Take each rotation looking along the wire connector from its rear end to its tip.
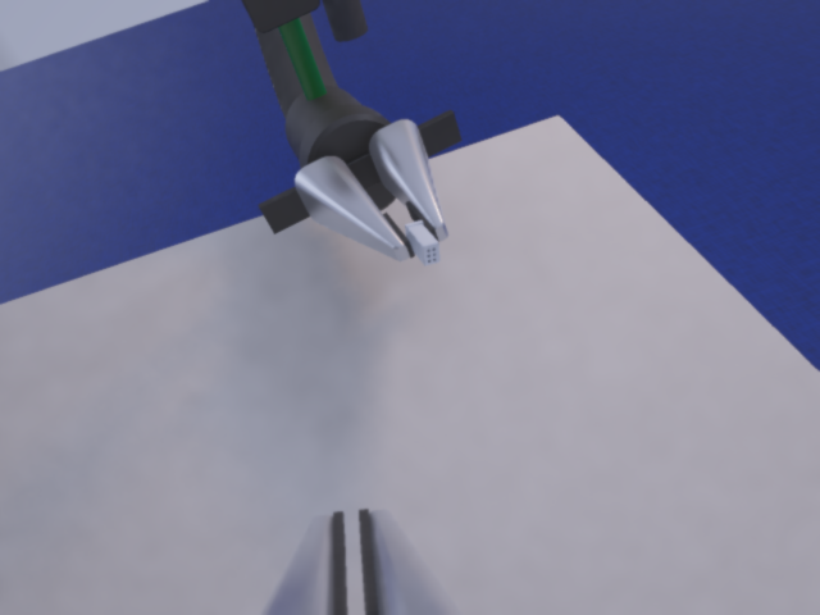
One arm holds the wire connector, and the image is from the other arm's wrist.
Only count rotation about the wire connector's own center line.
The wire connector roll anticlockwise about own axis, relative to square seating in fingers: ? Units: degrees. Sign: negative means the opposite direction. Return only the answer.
15
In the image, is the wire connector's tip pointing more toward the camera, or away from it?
Toward
